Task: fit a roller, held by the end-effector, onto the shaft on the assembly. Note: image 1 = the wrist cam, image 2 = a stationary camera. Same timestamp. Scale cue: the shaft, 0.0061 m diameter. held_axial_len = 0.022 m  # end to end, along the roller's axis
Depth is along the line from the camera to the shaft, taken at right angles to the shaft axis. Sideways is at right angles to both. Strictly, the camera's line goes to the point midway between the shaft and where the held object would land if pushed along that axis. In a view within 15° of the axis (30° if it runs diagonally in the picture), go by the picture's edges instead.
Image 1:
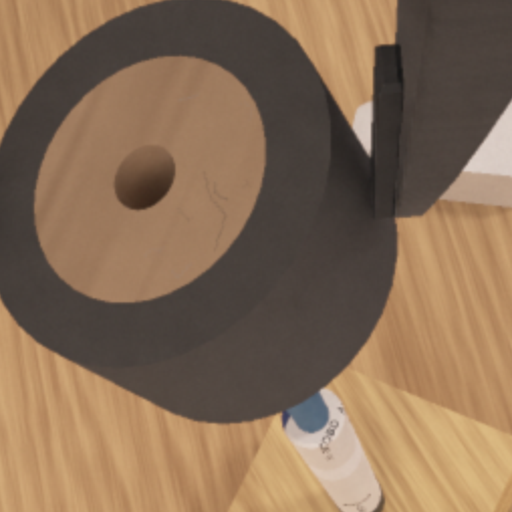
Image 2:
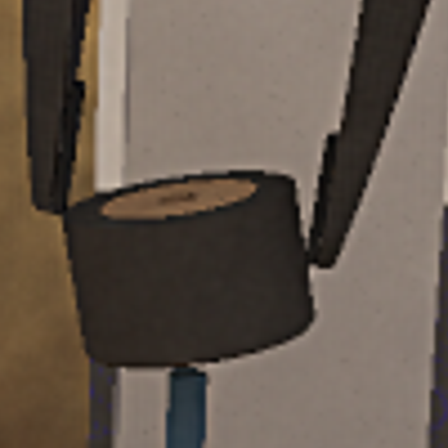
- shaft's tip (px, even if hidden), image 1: (239, 290)
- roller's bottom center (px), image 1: (243, 268)
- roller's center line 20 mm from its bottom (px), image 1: (154, 187)
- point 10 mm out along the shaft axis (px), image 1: (217, 253)
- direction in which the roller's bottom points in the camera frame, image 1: [0.37, 0.19, 0.91]
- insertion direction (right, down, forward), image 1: [0.19, 0.22, 0.96]
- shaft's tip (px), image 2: (188, 371)
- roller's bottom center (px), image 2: (200, 337)
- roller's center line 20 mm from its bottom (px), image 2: (180, 211)
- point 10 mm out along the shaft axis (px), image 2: (190, 308)
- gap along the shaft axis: 5.6 mm
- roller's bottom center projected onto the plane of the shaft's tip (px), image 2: (199, 372)
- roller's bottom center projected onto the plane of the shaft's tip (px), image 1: (254, 288)
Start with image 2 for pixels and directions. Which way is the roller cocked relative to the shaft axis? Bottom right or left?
right
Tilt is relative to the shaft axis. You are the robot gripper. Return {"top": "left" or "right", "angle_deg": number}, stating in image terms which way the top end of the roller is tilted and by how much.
{"top": "left", "angle_deg": 11}
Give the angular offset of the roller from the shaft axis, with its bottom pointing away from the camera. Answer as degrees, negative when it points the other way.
-1
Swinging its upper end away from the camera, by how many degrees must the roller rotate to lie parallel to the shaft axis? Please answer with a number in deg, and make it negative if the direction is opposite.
-1
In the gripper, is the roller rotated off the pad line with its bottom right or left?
right
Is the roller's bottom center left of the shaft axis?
no
